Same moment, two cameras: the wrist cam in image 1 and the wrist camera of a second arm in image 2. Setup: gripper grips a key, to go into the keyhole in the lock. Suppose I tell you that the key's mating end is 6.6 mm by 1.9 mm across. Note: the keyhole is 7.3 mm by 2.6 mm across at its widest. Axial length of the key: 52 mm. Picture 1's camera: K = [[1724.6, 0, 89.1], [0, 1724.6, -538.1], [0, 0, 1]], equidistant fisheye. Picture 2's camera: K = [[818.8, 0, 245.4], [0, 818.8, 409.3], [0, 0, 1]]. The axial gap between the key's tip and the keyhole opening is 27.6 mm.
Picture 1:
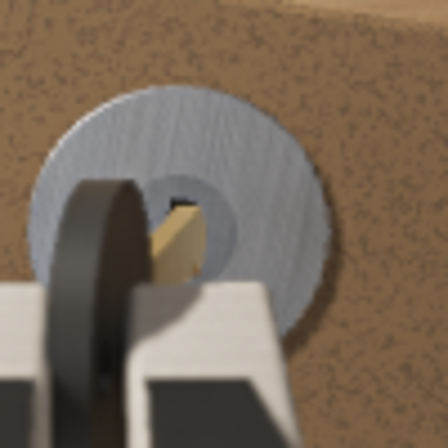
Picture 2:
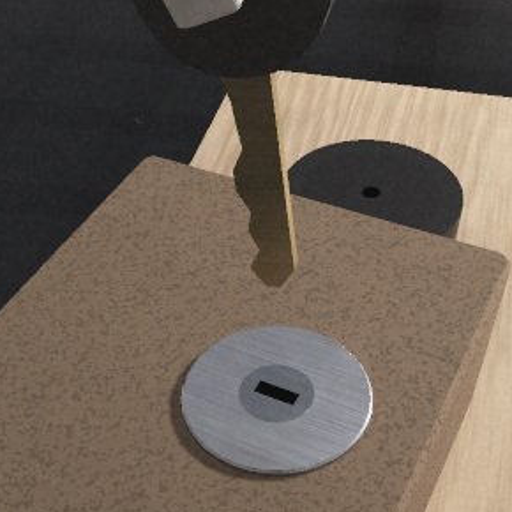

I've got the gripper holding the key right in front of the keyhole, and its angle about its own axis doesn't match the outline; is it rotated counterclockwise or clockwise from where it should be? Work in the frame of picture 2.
It's rotated 10° counterclockwise from where it should be.

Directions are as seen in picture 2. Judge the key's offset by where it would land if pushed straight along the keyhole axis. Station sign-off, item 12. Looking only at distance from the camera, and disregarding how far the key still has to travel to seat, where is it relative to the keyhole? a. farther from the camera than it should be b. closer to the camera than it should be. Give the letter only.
b

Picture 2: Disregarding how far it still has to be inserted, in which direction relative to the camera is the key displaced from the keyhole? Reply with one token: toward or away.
toward
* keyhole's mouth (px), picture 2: (276,392)
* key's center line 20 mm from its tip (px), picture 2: (255,147)
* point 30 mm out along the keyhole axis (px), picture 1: (157,243)
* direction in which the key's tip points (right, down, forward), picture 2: [0.14, 0.72, 0.68]

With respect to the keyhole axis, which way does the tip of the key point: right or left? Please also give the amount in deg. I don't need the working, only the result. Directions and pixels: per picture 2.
7 deg right

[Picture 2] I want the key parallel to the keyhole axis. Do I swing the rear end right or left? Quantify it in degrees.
7 deg right
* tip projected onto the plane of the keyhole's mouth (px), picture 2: (275,407)
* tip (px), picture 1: (195,236)
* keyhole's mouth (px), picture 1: (177,233)
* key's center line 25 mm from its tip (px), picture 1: (145,295)
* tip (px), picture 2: (275,283)

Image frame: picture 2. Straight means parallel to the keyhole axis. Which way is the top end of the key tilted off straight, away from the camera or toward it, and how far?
Away from the camera, 8 degrees
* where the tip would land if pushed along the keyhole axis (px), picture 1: (207,227)
